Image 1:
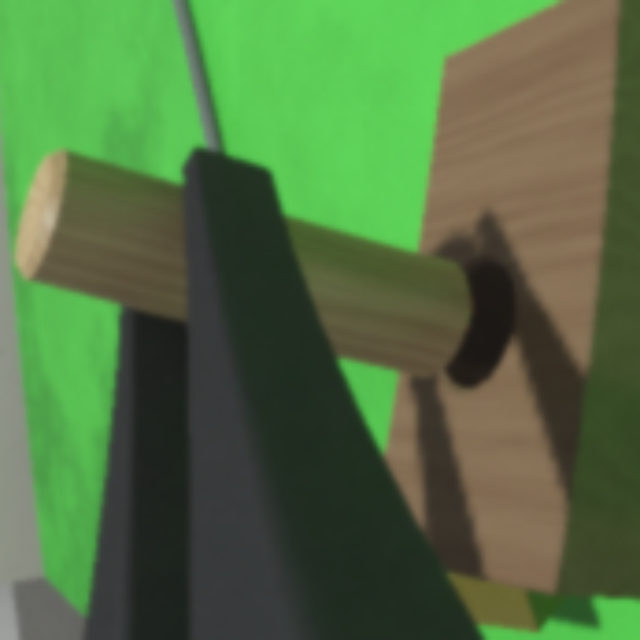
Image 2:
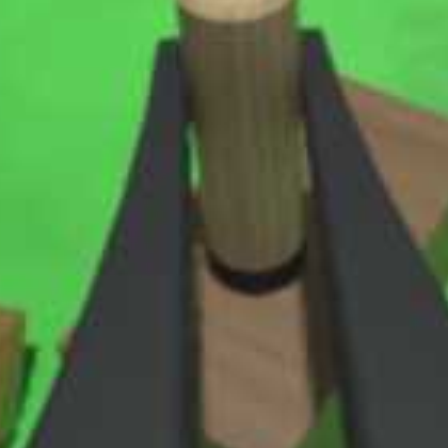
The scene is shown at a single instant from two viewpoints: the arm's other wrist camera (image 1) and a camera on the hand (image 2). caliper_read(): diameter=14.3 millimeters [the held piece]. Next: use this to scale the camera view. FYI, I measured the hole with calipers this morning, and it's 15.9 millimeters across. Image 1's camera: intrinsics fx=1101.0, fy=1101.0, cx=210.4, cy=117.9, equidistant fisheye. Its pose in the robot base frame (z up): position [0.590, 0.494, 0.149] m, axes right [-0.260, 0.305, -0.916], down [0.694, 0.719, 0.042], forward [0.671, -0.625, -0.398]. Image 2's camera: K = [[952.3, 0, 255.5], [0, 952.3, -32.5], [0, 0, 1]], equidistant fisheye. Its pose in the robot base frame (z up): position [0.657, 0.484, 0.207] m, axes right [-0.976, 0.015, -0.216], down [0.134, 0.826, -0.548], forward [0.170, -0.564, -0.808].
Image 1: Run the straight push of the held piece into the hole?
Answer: Yes. It's lined up and straight, so guide it straight in.
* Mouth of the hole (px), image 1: (472, 324)
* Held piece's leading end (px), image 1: (441, 320)
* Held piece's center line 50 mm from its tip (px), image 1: (41, 213)
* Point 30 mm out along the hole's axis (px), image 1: (254, 266)
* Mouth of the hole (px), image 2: (256, 249)
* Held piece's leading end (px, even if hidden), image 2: (255, 236)
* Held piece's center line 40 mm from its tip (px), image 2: (240, 42)
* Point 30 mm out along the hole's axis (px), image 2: (247, 121)
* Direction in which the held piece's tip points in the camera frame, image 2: [0.04, 0.78, 0.62]
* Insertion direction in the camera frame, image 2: [0.04, 0.78, 0.63]
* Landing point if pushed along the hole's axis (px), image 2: (256, 253)
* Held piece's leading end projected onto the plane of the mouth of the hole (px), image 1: (473, 328)
